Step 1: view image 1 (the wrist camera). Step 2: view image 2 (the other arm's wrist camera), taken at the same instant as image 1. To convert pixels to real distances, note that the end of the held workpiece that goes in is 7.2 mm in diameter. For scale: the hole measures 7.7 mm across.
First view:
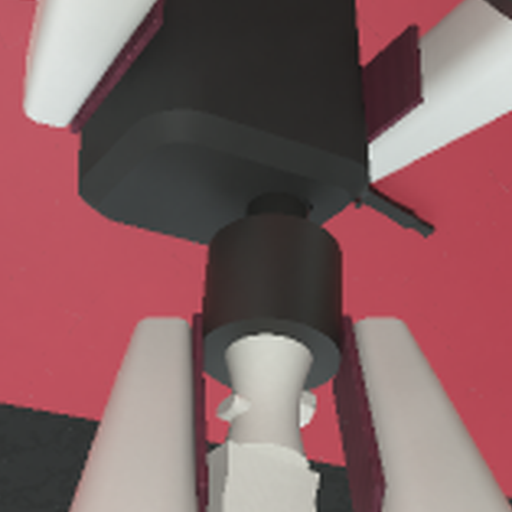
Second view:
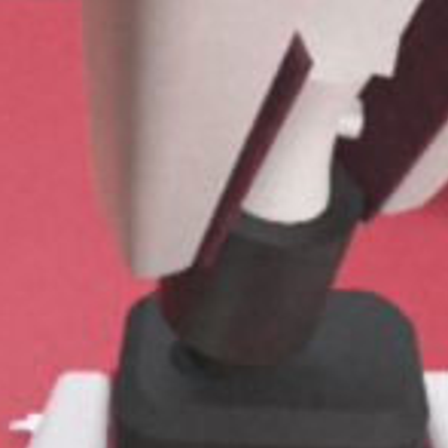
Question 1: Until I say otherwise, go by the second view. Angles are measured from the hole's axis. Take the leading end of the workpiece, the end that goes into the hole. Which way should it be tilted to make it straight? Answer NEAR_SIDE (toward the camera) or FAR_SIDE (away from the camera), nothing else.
NEAR_SIDE
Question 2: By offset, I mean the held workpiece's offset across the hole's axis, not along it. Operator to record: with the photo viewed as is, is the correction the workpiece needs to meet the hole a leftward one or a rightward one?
Leftward
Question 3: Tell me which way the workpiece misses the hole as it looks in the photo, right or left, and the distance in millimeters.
Right, 1 millimeter
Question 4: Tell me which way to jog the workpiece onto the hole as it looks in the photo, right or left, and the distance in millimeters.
Left, 1 millimeter
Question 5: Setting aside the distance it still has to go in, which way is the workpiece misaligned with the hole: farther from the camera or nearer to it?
Nearer
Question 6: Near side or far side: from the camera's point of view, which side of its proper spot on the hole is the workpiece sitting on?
Near side
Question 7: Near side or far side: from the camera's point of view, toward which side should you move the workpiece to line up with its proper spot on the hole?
Far side
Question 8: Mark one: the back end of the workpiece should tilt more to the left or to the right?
left
